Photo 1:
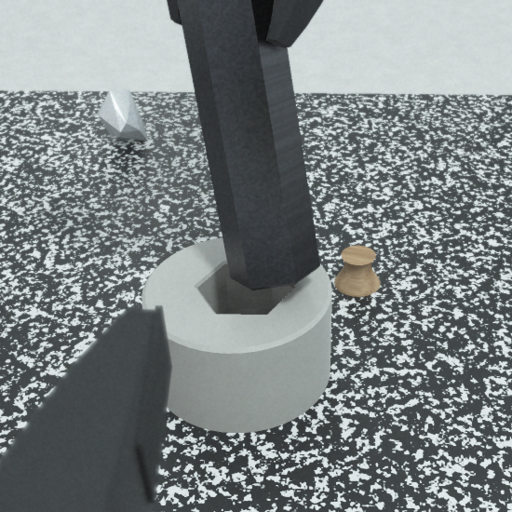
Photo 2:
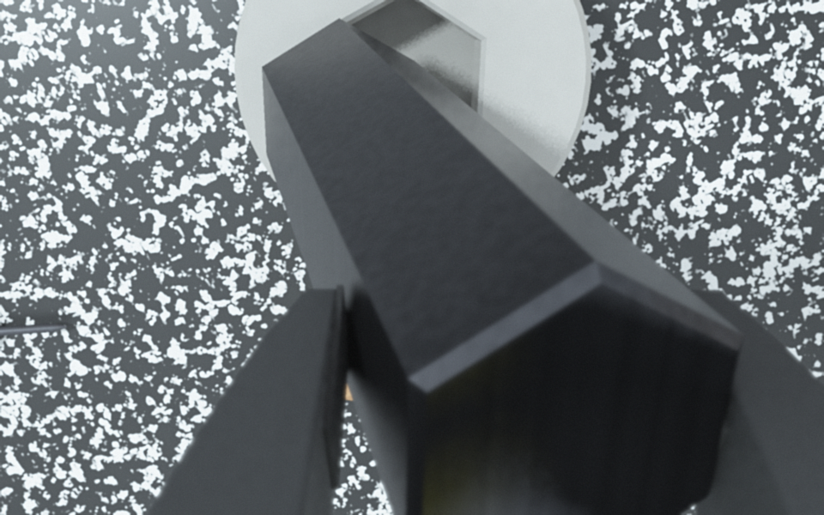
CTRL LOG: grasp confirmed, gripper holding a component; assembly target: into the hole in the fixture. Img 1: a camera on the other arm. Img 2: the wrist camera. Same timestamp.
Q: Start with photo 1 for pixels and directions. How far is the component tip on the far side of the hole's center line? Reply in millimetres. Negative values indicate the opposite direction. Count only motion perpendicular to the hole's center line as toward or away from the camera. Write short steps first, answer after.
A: Tip at (275, 274), hole at (244, 286)
Gap along the axis ≈ 7.6 mm
Pushed straight in, it lands at (276, 290)
Its miss has a component of 5.5 px towards the camera
Scale that way ≈ 1.56 px/mm
Offset = 5.5 / 1.56 = 3.5 mm
Final answer: -3.5
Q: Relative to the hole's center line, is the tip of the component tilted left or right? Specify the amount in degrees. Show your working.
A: Tip at (275, 274)
50 mm back along its center line: (253, 145)
If it were straight, that would be at (272, 158)
The difference has a component of 17.9 px left
At about 2.83 px/mm, that's 17.9 / 2.83 = 6.3 mm
Its rear end leans asin(6.3 / 50) = 7° that way, so its tip points right
Final answer: right, 7°
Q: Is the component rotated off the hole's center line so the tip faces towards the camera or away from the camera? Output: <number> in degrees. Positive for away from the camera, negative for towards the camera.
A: -17
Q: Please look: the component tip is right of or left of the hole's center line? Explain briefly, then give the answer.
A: Tip at (275, 274), hole at (244, 286)
Gap along the axis ≈ 7.6 mm
Pushed straight in, it lands at (276, 290)
Its miss has a component of 31.2 px right
Scale that way ≈ 2.58 px/mm
Offset = 31.2 / 2.58 = 12.1 mm
Final answer: right
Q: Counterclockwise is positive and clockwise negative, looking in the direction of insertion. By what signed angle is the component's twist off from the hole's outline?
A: +2°
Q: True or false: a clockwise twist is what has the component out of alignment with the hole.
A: False
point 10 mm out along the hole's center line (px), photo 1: (243, 265)
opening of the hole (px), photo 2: (400, 84)
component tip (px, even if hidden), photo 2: (339, 106)
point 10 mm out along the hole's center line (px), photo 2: (399, 88)
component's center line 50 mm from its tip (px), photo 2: (401, 194)
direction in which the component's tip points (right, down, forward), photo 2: [-0.26, -0.42, 0.87]
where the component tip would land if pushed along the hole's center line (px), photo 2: (342, 102)
